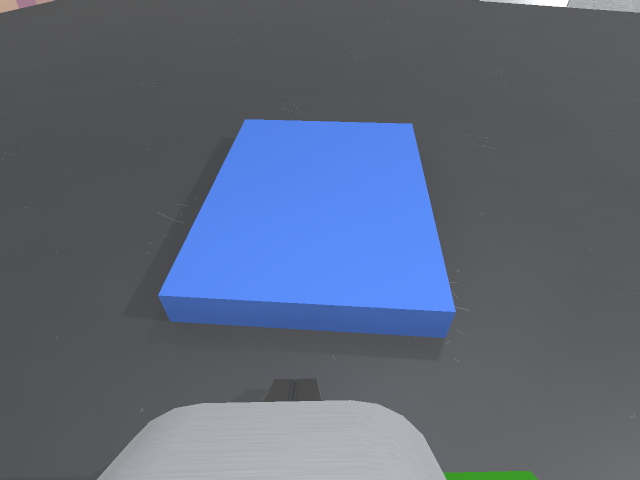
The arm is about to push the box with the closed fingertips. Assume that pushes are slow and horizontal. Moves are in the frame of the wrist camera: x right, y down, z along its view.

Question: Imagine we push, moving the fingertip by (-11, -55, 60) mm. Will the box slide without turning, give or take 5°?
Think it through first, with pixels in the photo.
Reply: The push goes from (295, 392) to (282, 254).
In the photo, it goes mostly up.
The center of mass is at (319, 199). Projected to the push's height, it's at (319, 204).
The push's line passes left of the center of mass.
Pushing up, left of the center of mass, turns it clockwise.
Answer: No

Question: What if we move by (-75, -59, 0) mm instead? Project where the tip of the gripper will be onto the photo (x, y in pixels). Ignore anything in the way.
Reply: (116, 250)
